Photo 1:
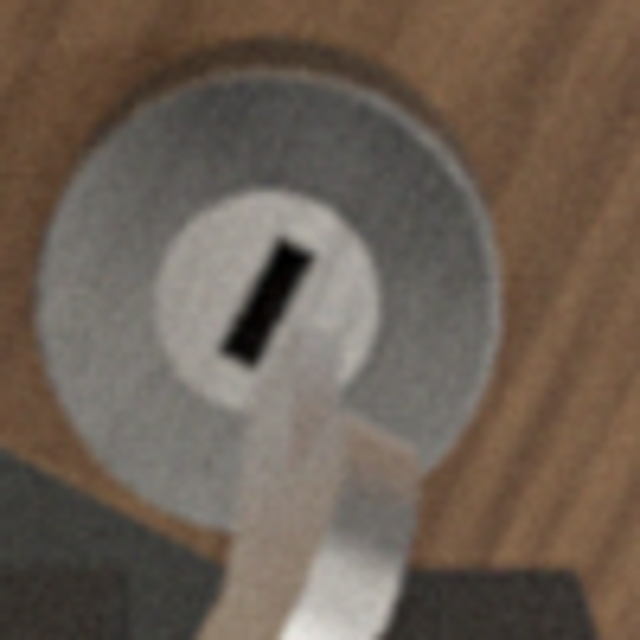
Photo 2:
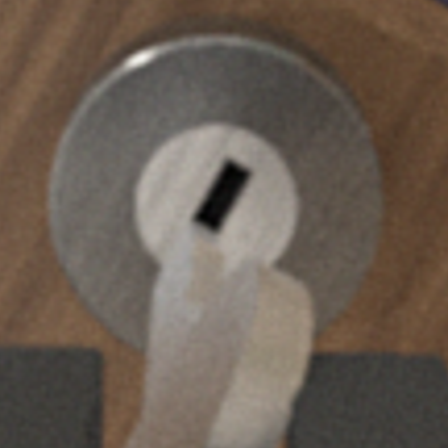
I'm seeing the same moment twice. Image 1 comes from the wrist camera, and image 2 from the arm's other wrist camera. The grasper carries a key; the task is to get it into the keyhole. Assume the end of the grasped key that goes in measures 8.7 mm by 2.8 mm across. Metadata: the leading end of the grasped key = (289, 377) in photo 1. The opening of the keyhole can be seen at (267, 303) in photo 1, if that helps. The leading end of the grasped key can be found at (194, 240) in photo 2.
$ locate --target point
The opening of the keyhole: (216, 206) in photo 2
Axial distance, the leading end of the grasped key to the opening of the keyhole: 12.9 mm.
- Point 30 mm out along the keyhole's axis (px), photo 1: (246, 460)
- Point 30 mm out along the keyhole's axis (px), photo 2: (216, 320)
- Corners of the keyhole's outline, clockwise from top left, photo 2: (226, 155), (254, 171), (206, 256), (178, 240)
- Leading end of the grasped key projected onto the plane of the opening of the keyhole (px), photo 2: (196, 197)
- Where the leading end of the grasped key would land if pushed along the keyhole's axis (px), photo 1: (295, 315)

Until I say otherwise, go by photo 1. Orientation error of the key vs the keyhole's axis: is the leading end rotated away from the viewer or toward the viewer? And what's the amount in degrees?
Toward, 0.2 degrees

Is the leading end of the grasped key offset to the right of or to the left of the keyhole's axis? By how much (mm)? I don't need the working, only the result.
Right, 2 mm

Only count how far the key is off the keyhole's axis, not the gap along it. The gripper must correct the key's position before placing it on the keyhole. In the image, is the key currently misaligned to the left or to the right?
To the right
